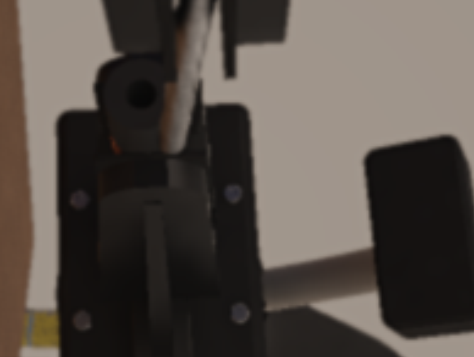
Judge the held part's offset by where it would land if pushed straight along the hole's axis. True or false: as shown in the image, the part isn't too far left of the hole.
True

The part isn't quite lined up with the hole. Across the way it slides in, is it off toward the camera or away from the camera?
toward

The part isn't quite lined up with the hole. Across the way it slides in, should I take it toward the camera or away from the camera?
away

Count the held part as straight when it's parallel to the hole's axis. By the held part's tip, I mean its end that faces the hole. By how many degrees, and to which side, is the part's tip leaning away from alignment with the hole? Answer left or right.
3.4 degrees, left

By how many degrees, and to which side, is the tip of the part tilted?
3.4° to the left
